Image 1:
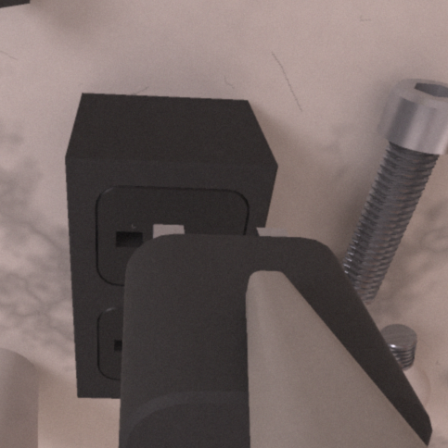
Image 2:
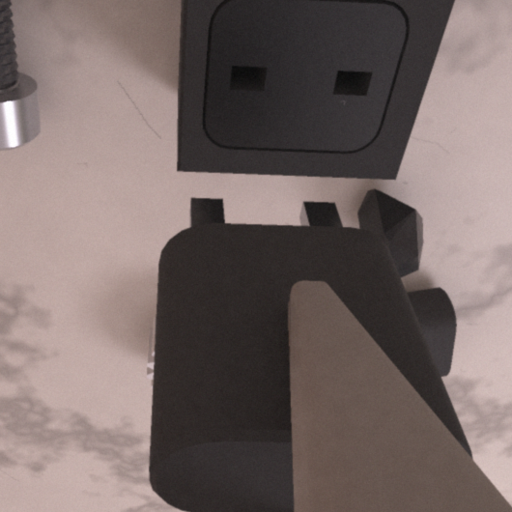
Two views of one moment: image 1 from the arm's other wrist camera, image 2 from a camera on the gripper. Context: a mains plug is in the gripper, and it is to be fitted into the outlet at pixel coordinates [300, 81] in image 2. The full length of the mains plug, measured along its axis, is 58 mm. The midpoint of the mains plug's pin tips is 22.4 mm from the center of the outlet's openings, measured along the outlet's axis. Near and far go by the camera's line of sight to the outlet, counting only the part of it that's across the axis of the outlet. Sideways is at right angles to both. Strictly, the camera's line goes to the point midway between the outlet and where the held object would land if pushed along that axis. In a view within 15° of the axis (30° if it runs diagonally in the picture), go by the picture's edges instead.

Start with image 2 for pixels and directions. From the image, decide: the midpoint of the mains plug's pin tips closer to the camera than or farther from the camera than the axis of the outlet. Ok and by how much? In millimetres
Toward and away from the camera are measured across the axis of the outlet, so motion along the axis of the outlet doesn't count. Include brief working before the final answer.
Image 2: leading end at (261, 206), outlet at (300, 81)
Image 1: leading end at (218, 233), outlet at (170, 241)
Let g be the gap along the axis, d the offset away from image 2's camera, and s the offset to the right in image 2
s ≈ -14.6 mm
In image 2 it looks 17.8 mm out along the axis: 0.39 g + 0.91 d + 0.14 s = 17.8
In image 1 it looks -0.8 mm out along the axis: 0.55 g - 0.8 d + 0.24 s = -0.8
Solving: g = 22.6 mm, d = 12.1 mm
So: Farther, 12.1 mm
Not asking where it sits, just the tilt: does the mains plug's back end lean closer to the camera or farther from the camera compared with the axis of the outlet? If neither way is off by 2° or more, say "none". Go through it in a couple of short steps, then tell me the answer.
If it were straight, the mains plug would be seen about 33° from end-on
It's seen about 36° from end-on
Its back end leans 36 - 33 = 3° farther from the camera, so its leading end points closer to the camera
So: Farther
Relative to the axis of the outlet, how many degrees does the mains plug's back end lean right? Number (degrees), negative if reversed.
-1
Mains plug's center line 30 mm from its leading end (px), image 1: (240, 319)
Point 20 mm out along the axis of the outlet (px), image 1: (173, 287)
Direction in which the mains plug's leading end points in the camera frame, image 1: [-0.01, -0.56, 0.83]
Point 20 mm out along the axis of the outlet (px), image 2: (318, 121)
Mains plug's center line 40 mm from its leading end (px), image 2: (288, 367)
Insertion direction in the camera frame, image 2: [-0.01, -0.66, 0.75]
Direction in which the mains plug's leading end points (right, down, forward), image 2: [0.00, -0.70, 0.71]
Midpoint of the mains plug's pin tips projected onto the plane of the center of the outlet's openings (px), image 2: (250, 154)
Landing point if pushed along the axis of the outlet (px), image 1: (208, 185)
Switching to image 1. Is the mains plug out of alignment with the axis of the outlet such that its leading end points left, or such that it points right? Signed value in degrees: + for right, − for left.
-1
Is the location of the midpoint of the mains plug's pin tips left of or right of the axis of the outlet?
Right
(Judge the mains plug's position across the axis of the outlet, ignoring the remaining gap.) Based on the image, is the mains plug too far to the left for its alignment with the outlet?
No
